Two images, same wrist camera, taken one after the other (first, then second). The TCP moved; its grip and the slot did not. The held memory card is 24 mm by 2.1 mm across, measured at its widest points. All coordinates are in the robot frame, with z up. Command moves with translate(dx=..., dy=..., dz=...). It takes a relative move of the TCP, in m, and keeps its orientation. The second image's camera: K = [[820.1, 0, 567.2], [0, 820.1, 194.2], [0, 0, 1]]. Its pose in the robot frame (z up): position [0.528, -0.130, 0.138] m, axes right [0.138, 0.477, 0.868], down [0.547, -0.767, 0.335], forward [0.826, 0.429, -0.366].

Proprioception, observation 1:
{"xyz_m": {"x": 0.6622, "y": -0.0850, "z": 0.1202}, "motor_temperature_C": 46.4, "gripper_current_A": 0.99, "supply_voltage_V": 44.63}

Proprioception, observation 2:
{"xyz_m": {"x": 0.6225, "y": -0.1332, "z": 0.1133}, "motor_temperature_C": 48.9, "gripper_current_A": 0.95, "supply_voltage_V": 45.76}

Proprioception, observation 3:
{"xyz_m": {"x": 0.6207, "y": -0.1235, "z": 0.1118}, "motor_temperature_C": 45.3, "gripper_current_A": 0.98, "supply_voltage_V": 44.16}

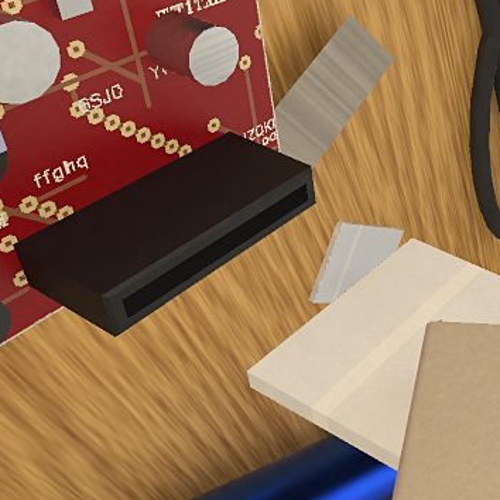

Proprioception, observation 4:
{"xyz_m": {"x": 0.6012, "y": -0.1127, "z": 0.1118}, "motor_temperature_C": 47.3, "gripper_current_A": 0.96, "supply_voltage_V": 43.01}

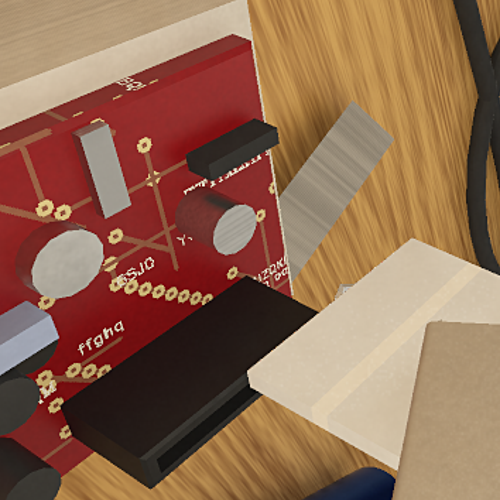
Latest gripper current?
0.96 A
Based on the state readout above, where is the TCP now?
{"x": 0.6012, "y": -0.1127, "z": 0.1118}
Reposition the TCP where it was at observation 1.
translate(dx=0.0610, dy=0.0277, dz=0.0084)
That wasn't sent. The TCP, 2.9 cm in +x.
translate(dx=0.0290, dy=0.0000, dz=0.0000)
